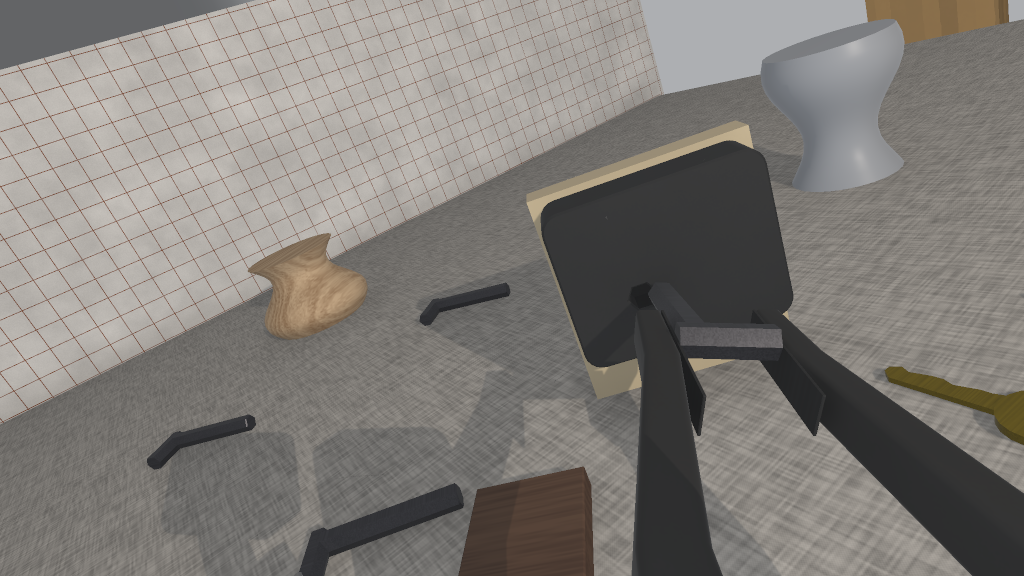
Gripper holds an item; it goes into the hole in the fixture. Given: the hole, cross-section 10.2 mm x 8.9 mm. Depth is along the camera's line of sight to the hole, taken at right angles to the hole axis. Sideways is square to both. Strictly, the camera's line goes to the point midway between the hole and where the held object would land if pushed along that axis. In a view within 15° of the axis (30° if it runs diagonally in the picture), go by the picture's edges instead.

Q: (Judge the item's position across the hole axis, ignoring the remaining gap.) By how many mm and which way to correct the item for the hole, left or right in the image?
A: 6.1 mm left
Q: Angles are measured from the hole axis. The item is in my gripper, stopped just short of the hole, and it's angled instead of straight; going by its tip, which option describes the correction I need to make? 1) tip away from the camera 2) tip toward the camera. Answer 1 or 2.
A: 2
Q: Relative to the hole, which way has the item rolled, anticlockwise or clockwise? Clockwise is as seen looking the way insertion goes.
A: clockwise
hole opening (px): (643, 296)
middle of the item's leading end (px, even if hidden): (661, 293)
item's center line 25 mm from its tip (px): (673, 310)
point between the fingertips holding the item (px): (705, 326)
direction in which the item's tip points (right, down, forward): [0.09, -0.20, 0.98]
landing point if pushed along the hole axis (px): (659, 290)
